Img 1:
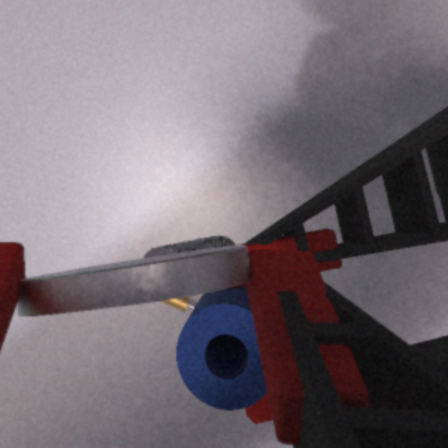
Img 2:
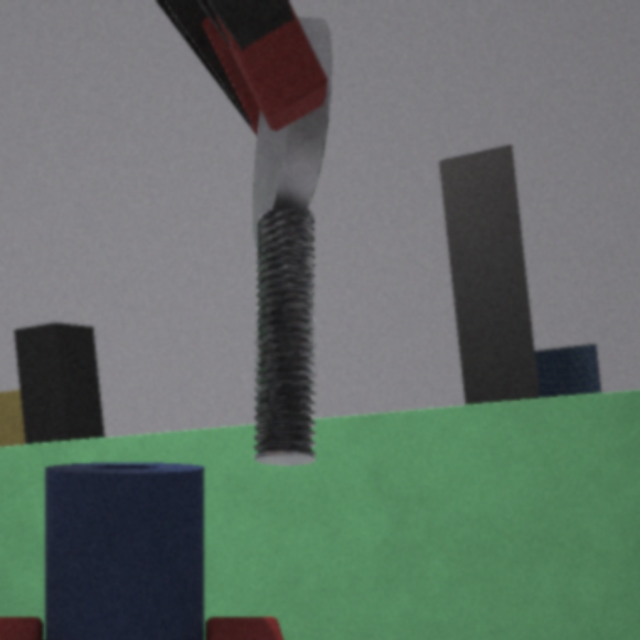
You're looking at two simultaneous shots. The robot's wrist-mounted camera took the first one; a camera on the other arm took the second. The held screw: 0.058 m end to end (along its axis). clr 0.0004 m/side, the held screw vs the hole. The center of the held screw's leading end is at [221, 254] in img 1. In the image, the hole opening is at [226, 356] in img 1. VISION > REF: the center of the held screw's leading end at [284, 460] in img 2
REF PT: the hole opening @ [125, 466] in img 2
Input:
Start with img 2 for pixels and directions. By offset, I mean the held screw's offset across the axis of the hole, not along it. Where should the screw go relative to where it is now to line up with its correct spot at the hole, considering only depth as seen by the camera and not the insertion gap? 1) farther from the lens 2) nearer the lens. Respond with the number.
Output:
1
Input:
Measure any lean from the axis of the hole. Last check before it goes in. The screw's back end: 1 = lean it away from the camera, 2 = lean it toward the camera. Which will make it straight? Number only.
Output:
2
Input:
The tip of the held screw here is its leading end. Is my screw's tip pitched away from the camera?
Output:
No.
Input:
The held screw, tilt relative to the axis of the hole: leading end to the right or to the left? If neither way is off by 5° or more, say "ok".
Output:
ok
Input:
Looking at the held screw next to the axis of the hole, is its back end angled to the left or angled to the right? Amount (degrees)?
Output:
Right, 2°
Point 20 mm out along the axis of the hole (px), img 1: [220, 384]
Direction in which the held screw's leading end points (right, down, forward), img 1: [0.41, 0.14, 0.90]
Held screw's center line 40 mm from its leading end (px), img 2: [286, 176]
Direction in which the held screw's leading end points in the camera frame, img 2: [-0.05, 0.97, -0.24]
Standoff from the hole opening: 1.0 mm
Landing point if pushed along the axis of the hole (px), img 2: [284, 468]
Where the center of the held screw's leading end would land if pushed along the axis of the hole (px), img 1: [221, 253]
